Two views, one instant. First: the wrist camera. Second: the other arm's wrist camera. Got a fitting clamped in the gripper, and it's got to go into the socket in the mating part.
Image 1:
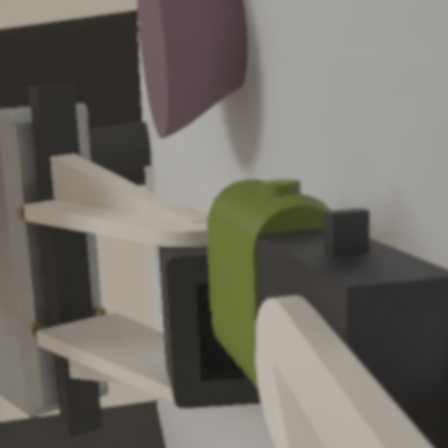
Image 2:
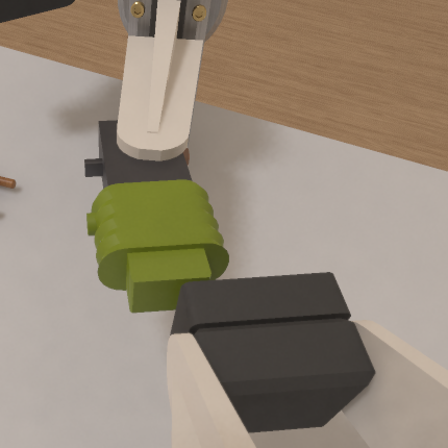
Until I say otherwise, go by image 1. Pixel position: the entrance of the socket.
(233, 331)
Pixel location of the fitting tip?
(237, 259)
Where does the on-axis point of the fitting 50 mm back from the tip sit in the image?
(345, 340)
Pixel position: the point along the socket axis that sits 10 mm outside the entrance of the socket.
(242, 347)
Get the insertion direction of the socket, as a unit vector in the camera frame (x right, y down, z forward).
[0.03, -0.23, 0.97]
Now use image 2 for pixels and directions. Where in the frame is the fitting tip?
(169, 295)
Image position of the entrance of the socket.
(244, 311)
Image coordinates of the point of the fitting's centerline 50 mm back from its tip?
(140, 166)
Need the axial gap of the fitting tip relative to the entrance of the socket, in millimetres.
6 mm
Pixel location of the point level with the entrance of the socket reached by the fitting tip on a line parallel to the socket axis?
(174, 317)
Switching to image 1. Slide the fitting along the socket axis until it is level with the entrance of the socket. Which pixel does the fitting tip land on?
(232, 253)
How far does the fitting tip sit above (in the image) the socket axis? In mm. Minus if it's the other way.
16
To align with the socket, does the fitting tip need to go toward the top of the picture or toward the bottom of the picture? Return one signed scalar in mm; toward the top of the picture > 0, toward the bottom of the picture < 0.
-16
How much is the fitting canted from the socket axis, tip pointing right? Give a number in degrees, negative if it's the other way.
-6
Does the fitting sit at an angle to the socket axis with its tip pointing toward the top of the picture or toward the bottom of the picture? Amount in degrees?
0°
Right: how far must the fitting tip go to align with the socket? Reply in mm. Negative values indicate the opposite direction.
1
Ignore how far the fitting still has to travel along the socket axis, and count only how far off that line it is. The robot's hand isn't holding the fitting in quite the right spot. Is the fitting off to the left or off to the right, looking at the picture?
It's off to the left.
